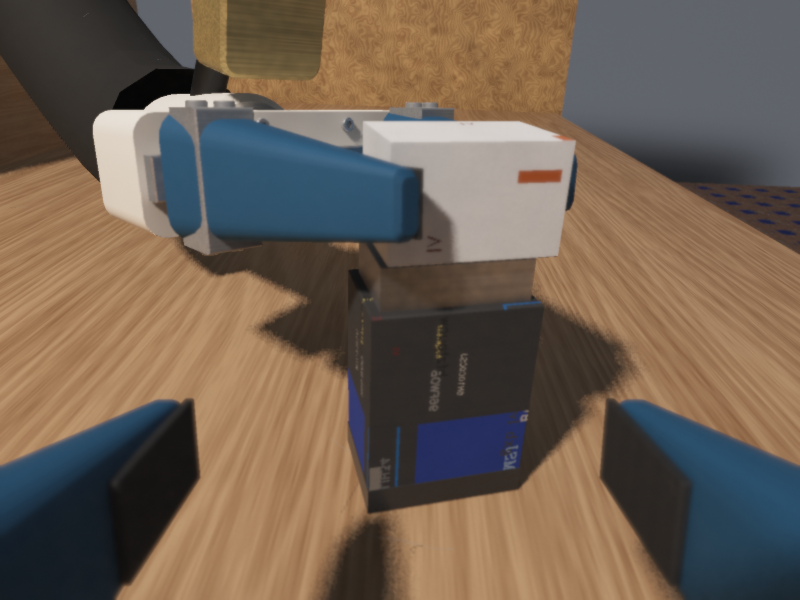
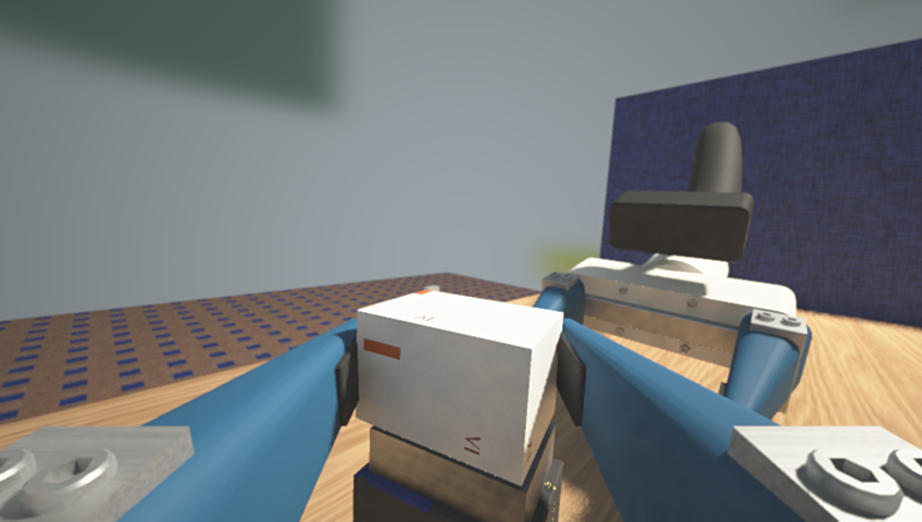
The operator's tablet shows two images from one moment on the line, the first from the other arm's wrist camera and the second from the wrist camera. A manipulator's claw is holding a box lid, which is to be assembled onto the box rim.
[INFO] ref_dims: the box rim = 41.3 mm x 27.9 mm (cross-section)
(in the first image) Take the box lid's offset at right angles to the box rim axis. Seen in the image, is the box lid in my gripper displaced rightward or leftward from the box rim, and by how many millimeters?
Rightward, 2.9 mm
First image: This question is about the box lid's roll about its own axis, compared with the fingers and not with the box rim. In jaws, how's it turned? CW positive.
+27°
